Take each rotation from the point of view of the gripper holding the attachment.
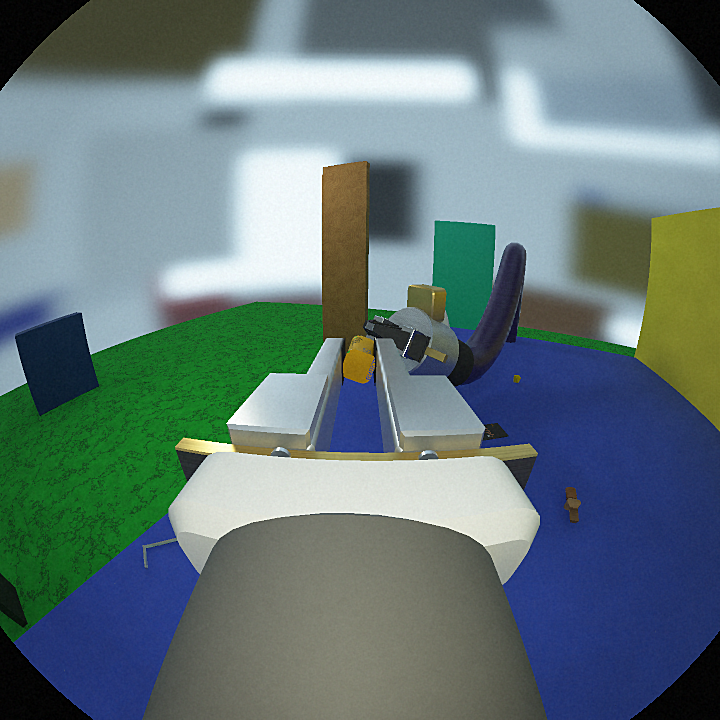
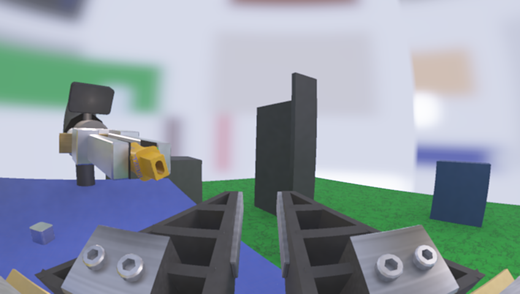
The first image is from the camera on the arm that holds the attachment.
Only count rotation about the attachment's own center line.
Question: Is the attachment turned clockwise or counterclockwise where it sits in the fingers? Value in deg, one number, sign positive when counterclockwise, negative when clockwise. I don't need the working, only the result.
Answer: -19

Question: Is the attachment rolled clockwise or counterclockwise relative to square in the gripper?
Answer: Clockwise
